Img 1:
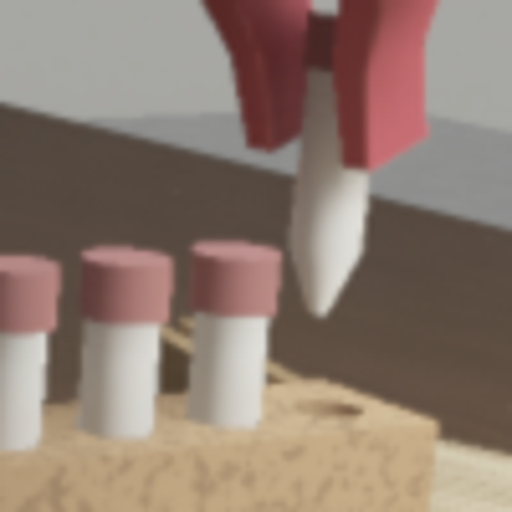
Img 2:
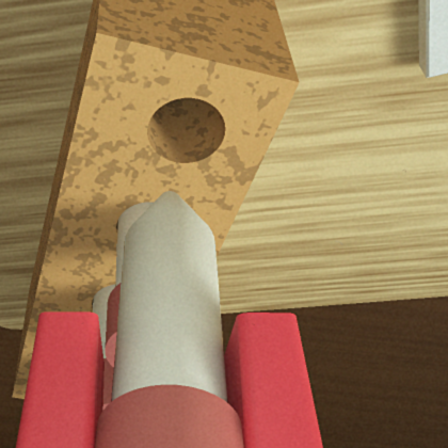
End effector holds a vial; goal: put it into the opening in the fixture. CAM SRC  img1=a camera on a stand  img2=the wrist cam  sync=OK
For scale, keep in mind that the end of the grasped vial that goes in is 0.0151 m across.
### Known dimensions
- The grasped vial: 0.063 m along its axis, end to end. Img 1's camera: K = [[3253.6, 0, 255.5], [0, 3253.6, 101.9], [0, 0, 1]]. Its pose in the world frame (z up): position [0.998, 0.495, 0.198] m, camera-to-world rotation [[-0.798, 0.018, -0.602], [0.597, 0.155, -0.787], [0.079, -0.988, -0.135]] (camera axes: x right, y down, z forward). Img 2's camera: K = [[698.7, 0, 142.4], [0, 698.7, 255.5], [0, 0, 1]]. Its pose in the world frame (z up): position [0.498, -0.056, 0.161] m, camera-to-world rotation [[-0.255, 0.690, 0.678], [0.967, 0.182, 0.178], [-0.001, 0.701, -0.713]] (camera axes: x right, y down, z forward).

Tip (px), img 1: (316, 312)
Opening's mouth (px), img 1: (326, 409)
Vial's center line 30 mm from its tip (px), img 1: (333, 171)
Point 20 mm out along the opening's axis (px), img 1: (334, 316)
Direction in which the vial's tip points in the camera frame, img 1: [-0.11, 0.99, 0.04]
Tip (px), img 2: (169, 199)
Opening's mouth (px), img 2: (186, 131)
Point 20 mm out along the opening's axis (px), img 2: (191, 195)
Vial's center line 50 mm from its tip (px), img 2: (169, 424)
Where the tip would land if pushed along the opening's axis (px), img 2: (167, 135)
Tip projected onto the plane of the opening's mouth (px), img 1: (309, 405)
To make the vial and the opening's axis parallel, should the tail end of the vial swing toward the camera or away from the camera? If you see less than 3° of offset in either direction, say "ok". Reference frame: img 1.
Toward
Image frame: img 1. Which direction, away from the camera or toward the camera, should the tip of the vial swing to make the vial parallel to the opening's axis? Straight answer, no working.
Away
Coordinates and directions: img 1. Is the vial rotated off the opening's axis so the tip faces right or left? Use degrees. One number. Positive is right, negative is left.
-2
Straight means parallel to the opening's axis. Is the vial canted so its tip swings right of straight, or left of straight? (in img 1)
Left
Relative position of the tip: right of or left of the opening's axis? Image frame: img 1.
Left
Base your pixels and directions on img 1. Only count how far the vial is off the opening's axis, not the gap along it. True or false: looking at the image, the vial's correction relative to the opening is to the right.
True
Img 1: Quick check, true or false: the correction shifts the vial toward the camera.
True
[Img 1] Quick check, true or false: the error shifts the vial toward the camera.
False
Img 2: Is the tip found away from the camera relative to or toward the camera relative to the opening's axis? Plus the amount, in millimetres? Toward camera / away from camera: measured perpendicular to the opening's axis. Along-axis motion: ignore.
Away, 0.6 mm
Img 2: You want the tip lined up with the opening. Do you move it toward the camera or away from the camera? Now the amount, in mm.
Toward, 0.6 mm
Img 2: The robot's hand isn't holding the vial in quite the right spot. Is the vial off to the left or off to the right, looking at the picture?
It's off to the left.
